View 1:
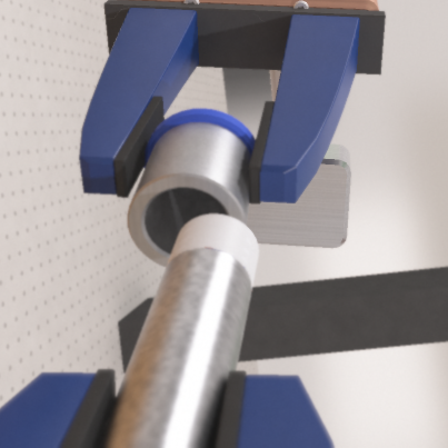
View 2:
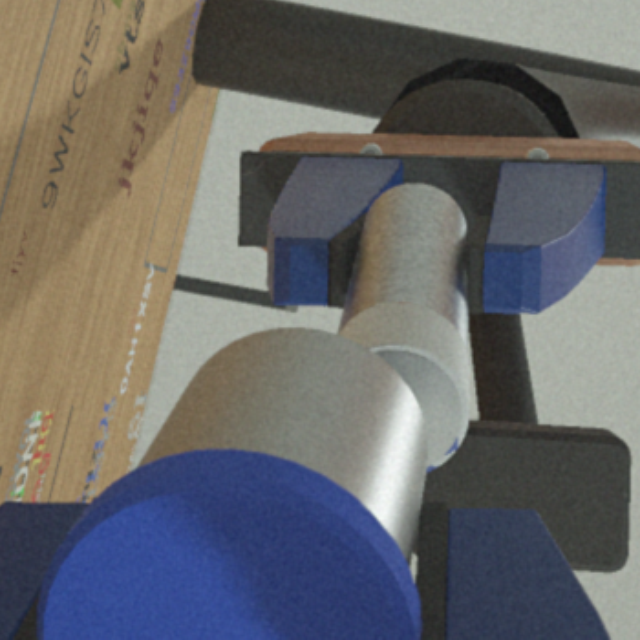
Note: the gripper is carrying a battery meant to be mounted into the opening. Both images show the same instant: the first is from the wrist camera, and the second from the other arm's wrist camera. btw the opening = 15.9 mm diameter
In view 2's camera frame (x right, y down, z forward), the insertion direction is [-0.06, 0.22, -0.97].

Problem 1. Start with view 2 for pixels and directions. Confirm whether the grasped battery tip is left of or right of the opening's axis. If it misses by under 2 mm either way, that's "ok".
Right
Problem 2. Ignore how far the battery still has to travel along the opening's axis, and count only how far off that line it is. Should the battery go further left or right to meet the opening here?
left
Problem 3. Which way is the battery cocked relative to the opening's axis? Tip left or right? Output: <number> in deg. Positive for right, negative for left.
3
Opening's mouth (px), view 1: (186, 225)
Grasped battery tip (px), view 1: (218, 247)
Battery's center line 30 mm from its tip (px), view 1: (179, 381)
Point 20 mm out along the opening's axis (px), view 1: (167, 296)
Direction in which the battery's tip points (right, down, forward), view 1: [0.04, -0.42, 0.90]
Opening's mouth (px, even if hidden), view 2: (301, 443)
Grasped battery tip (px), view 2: (394, 413)
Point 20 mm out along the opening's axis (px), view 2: (339, 342)
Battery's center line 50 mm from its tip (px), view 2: (415, 231)
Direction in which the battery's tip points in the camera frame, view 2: [0.00, 0.22, -0.97]
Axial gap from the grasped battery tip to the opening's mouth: 9.4 mm
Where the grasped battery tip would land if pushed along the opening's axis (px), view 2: (381, 467)
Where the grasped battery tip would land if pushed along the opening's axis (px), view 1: (223, 217)
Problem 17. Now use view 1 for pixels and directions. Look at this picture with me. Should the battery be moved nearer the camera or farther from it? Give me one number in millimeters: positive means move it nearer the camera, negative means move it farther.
-3.5 mm
